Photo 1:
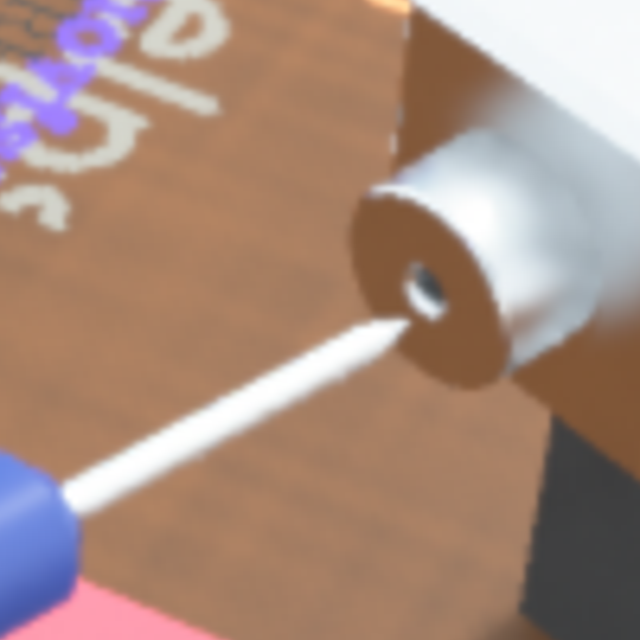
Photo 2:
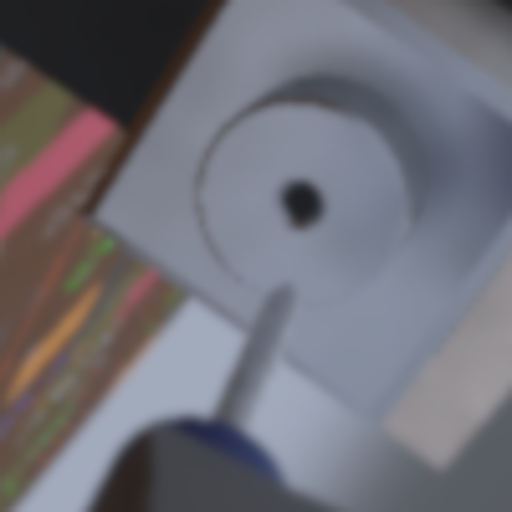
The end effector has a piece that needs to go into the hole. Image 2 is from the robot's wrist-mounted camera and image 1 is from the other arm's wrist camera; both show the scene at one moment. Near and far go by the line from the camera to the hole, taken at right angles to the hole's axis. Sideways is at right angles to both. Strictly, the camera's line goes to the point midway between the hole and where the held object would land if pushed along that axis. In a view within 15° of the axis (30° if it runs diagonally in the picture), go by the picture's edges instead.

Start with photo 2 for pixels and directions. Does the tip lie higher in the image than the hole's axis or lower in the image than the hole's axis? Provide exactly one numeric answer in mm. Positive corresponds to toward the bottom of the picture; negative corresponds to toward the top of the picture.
4.2
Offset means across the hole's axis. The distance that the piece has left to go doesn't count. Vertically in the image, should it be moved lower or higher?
Higher
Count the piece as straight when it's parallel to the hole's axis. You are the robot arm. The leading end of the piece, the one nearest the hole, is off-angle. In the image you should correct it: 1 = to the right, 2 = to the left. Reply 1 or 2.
1
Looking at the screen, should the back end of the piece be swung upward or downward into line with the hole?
upward
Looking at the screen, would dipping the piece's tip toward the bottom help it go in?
Yes
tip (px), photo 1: [405, 322]
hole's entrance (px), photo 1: [425, 290]
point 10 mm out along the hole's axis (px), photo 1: [313, 361]
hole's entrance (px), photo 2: [299, 204]
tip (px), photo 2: [290, 285]
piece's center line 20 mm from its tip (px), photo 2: [237, 409]
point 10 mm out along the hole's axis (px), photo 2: [262, 241]
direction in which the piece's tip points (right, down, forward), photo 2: [0.21, -0.45, 0.87]
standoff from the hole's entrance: 5.3 mm
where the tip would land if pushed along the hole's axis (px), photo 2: [308, 263]
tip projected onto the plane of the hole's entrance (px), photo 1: [464, 285]
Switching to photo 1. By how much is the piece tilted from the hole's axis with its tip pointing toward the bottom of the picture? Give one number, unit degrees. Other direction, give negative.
3
